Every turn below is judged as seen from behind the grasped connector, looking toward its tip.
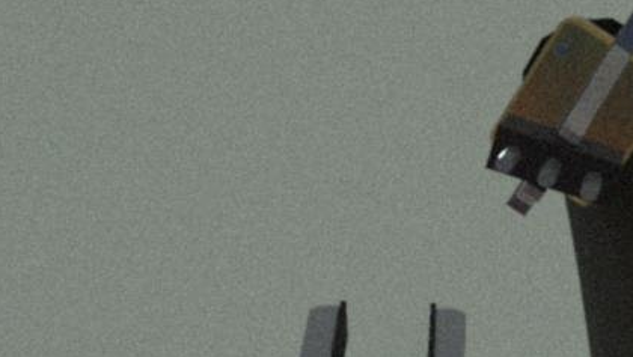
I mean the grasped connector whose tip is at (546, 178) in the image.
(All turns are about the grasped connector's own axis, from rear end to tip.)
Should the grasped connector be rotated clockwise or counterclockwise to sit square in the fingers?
Counterclockwise

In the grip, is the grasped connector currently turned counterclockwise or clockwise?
Clockwise
